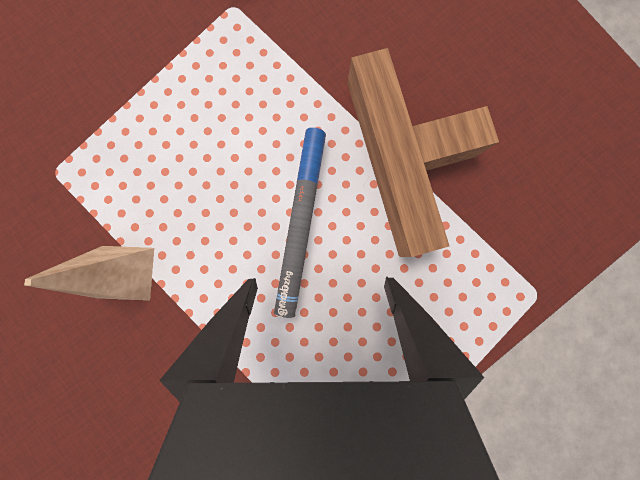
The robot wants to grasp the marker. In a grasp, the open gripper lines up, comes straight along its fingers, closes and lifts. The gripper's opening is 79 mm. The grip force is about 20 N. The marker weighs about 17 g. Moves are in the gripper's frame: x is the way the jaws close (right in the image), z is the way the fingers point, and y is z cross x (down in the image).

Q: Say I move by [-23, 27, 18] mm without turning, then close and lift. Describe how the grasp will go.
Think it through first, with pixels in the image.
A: Open fingertips: [237, 290] and [343, 289]
Their height above the table: 7 mm
Way in: clear.
The fingers overlap it by 15 mm from their tips.
Width at the pads: 16 mm
Once gripped, the pads press on it about 10° from head-on.
Weight: about 17 g
Center of mass: [300, 221]
The pads can hold that.
Answer: It's held firmly, and lifts cleanly.
